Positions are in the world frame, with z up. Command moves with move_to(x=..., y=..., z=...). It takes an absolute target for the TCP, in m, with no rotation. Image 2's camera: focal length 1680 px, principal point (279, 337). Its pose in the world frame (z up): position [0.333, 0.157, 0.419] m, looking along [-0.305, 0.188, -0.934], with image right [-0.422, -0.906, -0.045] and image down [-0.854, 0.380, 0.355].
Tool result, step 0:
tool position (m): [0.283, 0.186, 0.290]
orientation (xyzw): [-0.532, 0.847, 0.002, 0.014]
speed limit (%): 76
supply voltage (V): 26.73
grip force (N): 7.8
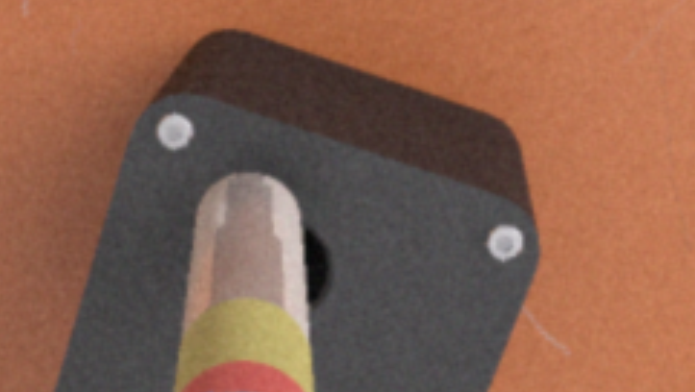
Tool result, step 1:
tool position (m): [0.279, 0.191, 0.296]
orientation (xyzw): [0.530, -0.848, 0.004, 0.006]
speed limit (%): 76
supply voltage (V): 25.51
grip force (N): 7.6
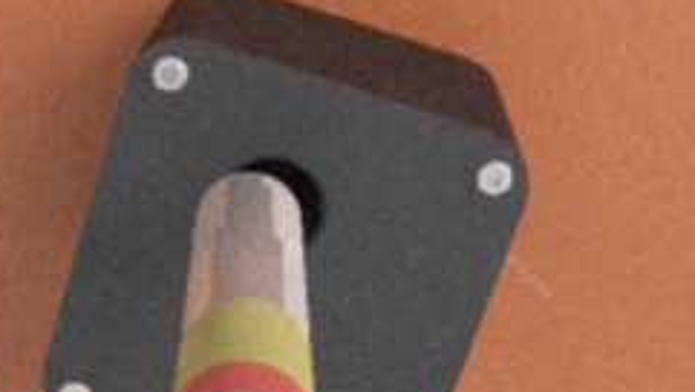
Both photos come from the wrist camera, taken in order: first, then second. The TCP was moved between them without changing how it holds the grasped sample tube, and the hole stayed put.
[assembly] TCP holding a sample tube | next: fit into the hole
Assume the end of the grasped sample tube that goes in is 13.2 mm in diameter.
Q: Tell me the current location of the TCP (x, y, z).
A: [0.279, 0.191, 0.296]

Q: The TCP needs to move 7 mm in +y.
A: move_to(x=0.279, y=0.198, z=0.296)

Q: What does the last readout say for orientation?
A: [0.530, -0.848, 0.004, 0.006]

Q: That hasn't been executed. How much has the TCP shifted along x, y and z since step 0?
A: [-0.004, 0.005, 0.006]

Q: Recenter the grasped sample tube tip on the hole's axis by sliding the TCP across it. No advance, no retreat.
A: move_to(x=0.276, y=0.190, z=0.296)
